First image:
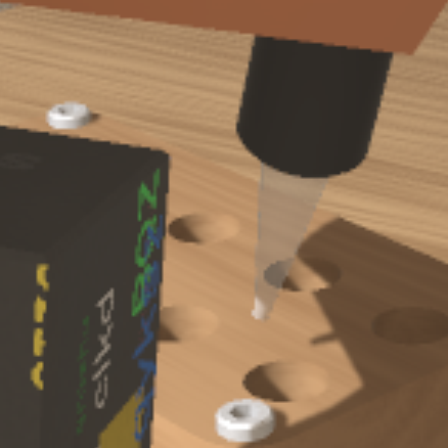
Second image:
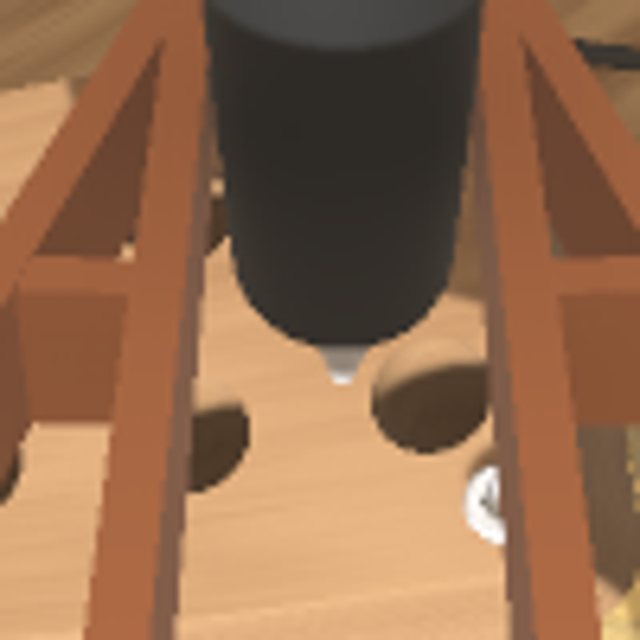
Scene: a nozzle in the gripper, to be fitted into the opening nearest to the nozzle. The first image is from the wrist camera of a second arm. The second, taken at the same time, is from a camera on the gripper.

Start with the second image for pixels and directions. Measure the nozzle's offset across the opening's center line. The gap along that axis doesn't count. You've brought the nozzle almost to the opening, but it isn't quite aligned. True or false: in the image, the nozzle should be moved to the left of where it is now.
False
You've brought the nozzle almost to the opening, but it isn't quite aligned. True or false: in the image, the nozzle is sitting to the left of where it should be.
True
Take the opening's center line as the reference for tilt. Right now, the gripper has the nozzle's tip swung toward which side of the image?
Left
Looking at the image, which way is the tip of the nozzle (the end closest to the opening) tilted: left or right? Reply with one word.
left
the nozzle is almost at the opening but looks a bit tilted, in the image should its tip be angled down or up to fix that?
its tip should be angled up.
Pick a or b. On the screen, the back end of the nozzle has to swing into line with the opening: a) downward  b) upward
a
